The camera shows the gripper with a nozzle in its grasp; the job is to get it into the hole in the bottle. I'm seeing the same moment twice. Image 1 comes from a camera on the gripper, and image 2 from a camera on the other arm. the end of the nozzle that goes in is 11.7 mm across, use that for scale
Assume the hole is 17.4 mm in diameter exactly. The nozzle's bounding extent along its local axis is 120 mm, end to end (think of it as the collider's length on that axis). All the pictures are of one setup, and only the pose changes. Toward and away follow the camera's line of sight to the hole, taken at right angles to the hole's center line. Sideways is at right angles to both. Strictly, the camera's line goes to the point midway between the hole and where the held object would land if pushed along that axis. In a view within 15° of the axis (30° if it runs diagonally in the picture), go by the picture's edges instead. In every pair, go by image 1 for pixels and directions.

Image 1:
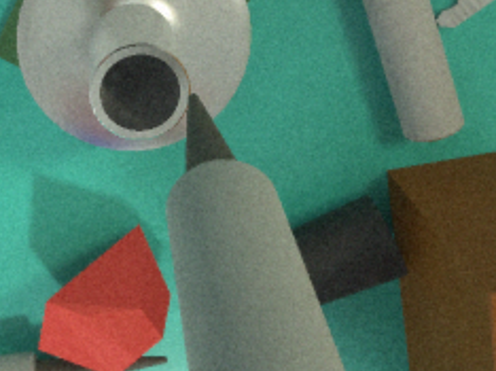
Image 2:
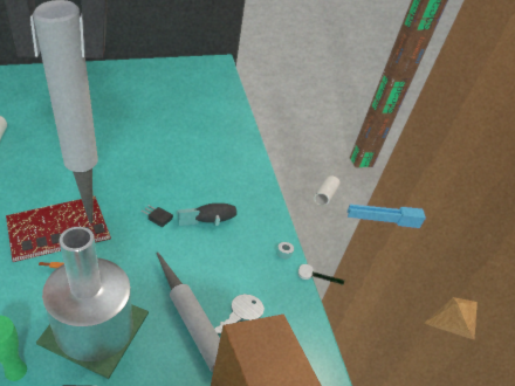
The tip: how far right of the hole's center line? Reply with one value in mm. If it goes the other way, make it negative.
10.5

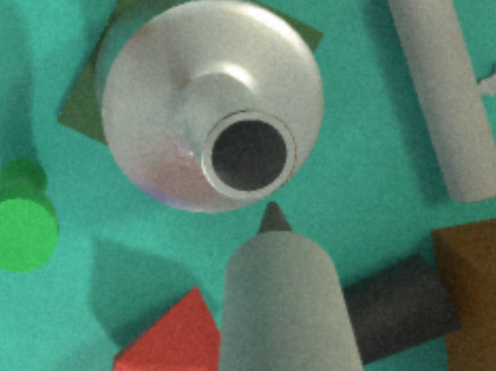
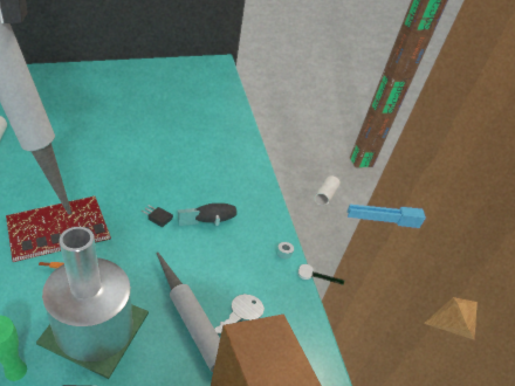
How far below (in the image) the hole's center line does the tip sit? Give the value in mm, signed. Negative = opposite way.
4.3

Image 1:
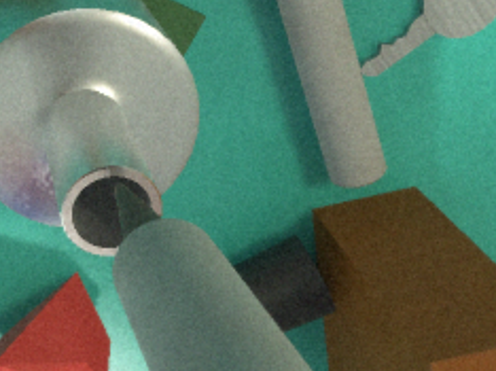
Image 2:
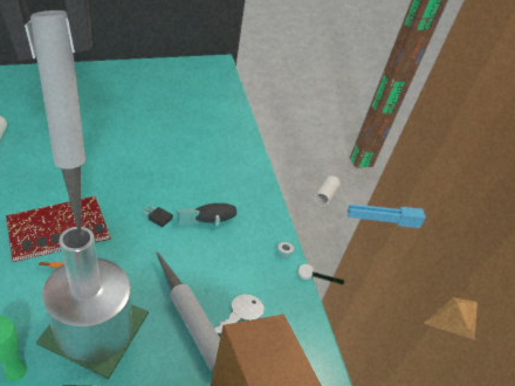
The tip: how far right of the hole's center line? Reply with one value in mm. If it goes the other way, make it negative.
3.3
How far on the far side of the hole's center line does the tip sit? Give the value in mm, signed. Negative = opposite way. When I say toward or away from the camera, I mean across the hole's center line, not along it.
-5.2

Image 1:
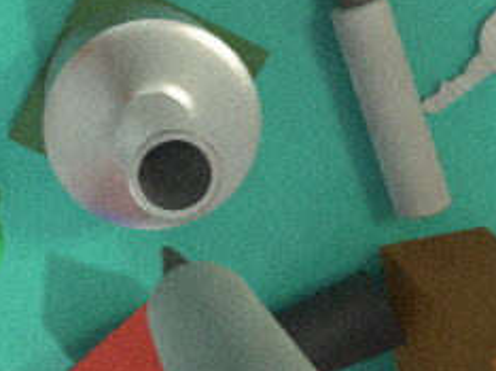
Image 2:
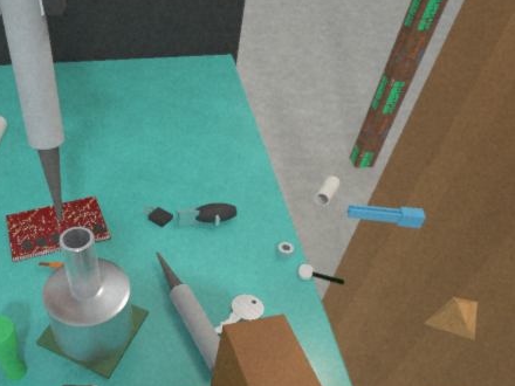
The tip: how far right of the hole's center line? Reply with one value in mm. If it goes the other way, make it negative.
-8.0
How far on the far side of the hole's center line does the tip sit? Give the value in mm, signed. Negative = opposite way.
7.4
